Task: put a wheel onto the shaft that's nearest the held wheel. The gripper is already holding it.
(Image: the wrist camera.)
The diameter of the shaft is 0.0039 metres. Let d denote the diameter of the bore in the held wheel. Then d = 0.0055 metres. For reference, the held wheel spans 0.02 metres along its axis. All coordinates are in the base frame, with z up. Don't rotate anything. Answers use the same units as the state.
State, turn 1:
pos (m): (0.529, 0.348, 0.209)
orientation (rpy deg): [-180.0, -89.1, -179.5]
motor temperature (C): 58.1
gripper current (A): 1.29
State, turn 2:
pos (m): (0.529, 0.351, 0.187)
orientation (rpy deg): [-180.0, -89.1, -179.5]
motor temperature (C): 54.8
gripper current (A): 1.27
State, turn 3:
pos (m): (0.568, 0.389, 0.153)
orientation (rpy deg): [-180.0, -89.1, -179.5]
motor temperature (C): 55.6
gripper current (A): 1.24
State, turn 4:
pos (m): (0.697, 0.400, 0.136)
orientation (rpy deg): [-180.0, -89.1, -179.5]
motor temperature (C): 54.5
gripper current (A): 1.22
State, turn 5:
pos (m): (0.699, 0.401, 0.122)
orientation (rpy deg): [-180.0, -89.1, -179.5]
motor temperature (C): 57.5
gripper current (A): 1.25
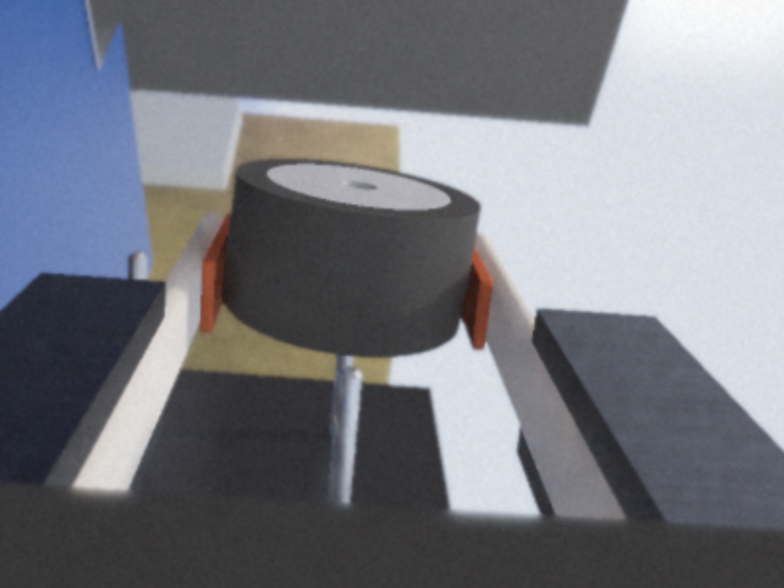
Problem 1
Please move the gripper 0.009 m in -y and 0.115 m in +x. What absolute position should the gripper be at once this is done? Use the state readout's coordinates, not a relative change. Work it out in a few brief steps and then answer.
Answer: Now at (0.699, 0.401, 0.122)
Move by (0.115, -0.009, 0.000)
x: 0.699 + 0.115 = 0.814
y: 0.401 - 0.009 = 0.392
z: 0.122 + 0.000 = 0.122
=> (0.814, 0.392, 0.122)
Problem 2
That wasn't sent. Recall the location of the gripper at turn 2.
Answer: (0.529, 0.351, 0.187)
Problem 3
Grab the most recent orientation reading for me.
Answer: [-180.0, -89.1, -179.5]
